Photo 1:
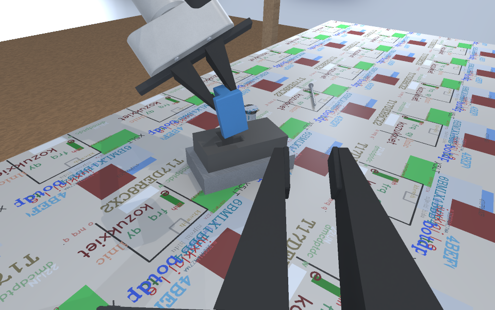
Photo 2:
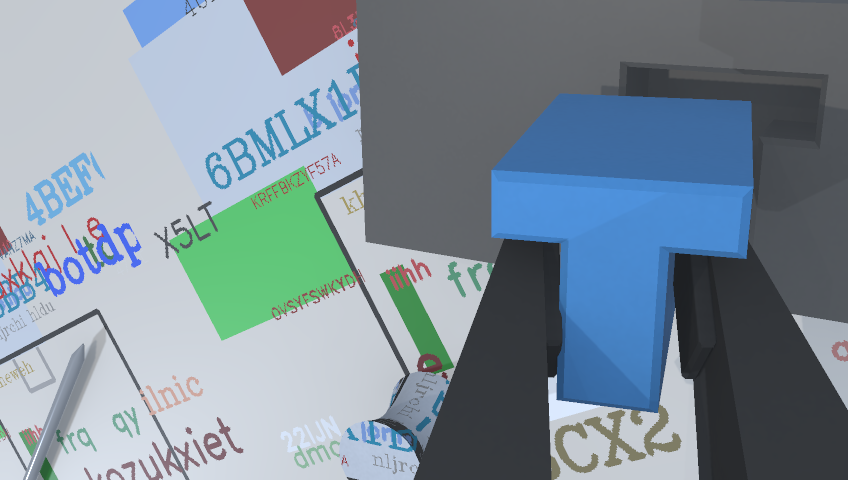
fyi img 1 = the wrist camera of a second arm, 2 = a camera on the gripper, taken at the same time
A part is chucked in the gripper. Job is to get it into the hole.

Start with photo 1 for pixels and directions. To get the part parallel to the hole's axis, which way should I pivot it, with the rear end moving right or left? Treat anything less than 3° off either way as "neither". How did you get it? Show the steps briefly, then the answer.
Tip at (231, 128)
30 mm back along its center line: (225, 102)
If it were straight, that would be at (231, 100)
The difference has a component of 5.8 px left
At about 1.08 px/mm, that's 5.8 / 1.08 = 5.4 mm
Its rear end leans asin(5.4 / 30) = 10° that way, so its tip points right
Answer: Right
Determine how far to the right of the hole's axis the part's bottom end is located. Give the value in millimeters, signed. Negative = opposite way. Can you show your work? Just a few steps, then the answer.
Tip at (231, 128), hole at (225, 136)
Gap along the axis ≈ 6.7 mm
Pushed straight in, it lands at (231, 134)
Its miss has a component of 5.8 px right
Scale that way ≈ 1.01 px/mm
Offset = 5.8 / 1.01 = 5.7 mm
Answer: +5.7
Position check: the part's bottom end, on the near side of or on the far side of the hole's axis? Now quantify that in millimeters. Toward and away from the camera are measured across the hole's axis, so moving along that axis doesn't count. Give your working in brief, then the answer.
Photo 1: tip at (231, 128), hole at (225, 136)
Photo 2: tip at (647, 185), hole at (711, 166)
Let g be the gap along the axis, d the offset away from photo 1's camera, and s the offset to the right in photo 1
s ≈ 5.7 mm
In photo 1 it looks 8.0 mm out along the axis: 0.85 g + 0.52 d - 0.01 s = 8.0
In photo 2 it looks 7.6 mm out along the axis: 0.32 g + 0.92 d + 0.23 s = 7.6
Solving: g = 6.7 mm, d = 4.5 mm
Answer: Far side, 4.5 mm
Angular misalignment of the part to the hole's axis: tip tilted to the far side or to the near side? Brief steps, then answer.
Tip at (231, 128)
30 mm back along its center line: (225, 102)
If it were straight, that would be at (231, 100)
The difference has a component of 1.0 px to the near side
At about 0.46 px/mm, that's 1.0 / 0.46 = 2.2 mm
Its rear end leans asin(2.2 / 30) = 4° that way, so its tip points to the far side
Answer: Far side
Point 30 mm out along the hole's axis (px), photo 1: (225, 109)
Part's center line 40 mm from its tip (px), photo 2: (613, 293)
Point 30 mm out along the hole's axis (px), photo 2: (651, 228)
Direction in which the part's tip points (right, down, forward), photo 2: [0.29, -0.33, 0.90]
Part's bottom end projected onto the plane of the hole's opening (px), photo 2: (661, 173)
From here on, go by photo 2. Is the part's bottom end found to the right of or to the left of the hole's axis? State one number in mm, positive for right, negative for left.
-7.0
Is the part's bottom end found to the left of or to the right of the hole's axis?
Left
